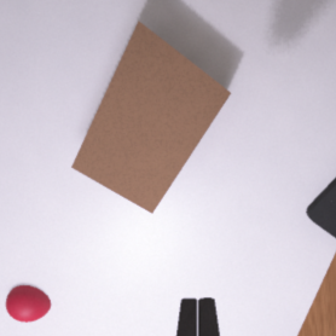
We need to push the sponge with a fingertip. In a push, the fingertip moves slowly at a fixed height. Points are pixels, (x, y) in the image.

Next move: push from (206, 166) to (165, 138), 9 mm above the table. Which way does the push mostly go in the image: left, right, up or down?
left

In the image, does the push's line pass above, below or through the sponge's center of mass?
Through it

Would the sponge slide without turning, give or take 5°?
Yes
